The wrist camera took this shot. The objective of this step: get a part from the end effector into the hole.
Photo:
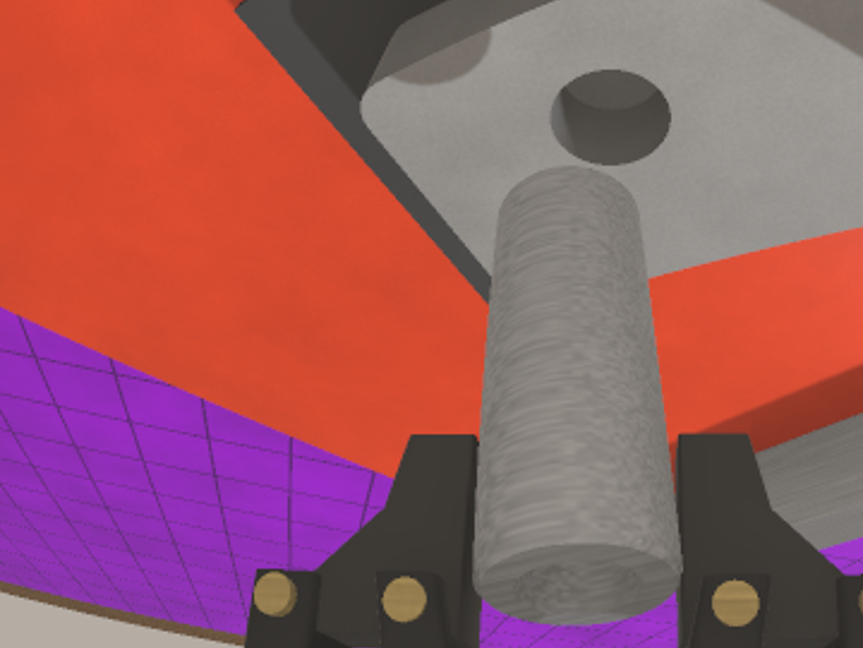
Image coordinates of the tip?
(568, 224)
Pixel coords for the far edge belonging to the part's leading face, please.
(567, 277)
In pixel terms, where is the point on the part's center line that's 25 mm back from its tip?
(570, 341)
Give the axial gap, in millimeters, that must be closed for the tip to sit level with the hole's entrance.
33.0 mm
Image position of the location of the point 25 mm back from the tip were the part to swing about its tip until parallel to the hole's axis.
(559, 353)
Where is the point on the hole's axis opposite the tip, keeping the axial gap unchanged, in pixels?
(606, 238)
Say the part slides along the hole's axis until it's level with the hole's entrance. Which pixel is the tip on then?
(578, 107)
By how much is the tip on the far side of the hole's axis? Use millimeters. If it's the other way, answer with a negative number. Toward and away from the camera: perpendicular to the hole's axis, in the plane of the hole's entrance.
-2.5
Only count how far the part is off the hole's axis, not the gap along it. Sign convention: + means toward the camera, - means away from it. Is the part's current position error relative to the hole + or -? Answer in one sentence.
The error is +.
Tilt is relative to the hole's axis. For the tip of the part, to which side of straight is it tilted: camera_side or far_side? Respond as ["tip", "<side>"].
["tip", "far_side"]
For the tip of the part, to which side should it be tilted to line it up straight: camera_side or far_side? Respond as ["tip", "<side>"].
["tip", "camera_side"]
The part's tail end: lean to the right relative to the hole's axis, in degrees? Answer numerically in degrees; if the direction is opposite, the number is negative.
3.3
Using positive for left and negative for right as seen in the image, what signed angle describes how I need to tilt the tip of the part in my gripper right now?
-3.3°
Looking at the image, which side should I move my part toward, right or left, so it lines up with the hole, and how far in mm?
Right, 5.9 mm
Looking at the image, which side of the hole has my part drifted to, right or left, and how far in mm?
Left, 5.9 mm
